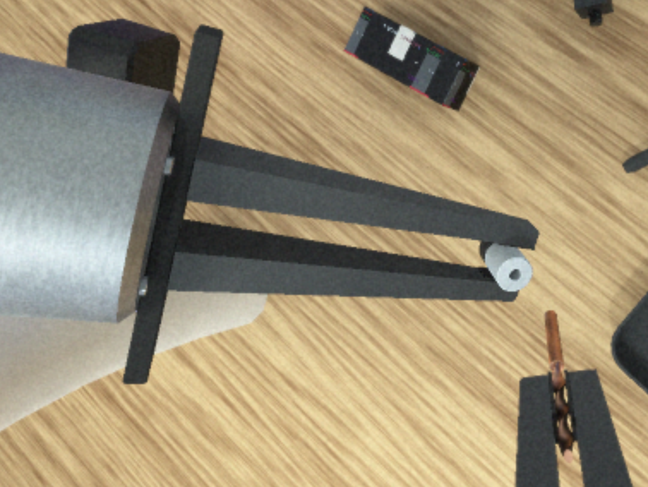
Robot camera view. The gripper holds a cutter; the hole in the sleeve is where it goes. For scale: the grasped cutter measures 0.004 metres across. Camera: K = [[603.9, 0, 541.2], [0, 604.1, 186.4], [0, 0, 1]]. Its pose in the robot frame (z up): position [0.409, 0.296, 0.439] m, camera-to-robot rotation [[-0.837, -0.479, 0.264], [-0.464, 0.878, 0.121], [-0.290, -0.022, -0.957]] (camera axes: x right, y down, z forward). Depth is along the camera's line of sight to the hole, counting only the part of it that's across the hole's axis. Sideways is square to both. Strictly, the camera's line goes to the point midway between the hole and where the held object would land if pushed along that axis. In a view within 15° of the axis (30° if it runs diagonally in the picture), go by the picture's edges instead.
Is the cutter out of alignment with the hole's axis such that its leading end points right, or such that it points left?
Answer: right
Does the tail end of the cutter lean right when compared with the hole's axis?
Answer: no
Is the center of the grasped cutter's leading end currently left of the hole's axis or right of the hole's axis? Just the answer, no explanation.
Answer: right
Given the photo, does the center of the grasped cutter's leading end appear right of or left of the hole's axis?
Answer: right
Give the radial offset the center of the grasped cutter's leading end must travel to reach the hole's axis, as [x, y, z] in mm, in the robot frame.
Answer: [2.6, -0.3, 2.4]
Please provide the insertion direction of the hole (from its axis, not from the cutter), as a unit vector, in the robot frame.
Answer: [0.68, 0.00, -0.73]
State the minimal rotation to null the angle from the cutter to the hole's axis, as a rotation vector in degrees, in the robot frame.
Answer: [7, -15, 6]
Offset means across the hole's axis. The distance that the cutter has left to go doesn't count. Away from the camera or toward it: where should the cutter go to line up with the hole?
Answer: Toward it
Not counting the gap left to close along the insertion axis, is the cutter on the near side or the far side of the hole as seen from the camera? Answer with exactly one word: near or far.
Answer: far
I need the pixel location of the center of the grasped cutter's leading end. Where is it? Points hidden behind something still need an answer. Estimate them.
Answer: [550, 315]
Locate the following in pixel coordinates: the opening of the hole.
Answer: [515, 275]
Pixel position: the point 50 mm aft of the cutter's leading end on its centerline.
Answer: [565, 432]
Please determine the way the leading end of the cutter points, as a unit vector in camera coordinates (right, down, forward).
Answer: [-0.06, -0.34, 0.94]
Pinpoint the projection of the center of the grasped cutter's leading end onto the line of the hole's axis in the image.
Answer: [541, 311]
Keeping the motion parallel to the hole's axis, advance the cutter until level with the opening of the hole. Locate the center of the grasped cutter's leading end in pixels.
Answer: [523, 278]
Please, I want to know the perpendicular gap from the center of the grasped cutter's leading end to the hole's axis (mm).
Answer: 3.6 mm
